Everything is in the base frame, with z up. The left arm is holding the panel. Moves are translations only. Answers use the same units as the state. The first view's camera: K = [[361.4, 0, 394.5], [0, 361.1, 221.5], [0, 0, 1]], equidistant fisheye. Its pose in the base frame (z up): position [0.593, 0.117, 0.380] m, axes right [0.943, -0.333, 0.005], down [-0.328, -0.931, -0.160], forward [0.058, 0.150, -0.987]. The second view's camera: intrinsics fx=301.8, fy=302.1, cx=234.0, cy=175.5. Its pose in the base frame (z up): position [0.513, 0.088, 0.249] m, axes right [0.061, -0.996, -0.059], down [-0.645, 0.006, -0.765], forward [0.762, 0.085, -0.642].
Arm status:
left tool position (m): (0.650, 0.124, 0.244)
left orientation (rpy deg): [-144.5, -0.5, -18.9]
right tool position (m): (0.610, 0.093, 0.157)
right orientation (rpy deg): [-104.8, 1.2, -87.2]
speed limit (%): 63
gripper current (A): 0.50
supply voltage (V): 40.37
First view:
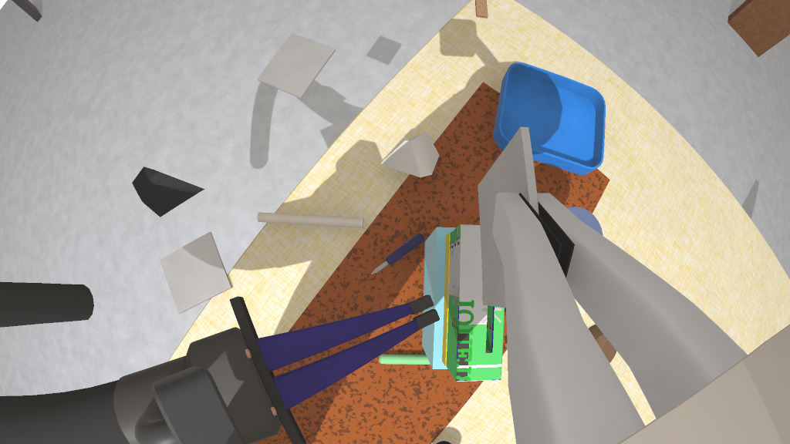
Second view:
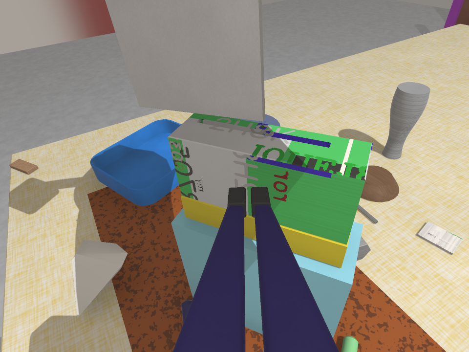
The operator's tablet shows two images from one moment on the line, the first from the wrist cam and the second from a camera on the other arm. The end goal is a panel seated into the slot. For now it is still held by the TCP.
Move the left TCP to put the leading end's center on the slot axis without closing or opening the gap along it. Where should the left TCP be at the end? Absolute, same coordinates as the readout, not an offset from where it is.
(0.646, 0.093, 0.244)
